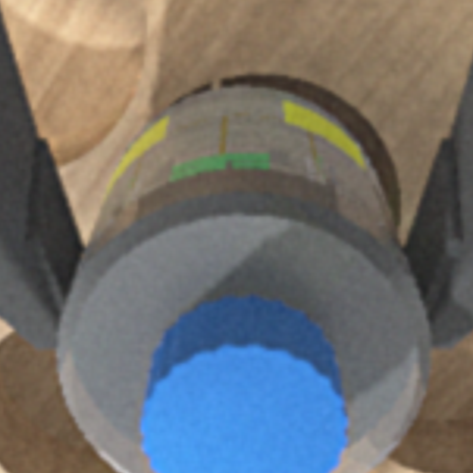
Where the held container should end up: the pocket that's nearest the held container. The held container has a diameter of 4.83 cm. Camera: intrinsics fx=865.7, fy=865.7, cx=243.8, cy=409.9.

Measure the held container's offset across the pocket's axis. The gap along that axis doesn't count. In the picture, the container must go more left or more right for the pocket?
More right

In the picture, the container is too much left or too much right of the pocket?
Too much left

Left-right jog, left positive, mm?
-2.7 mm
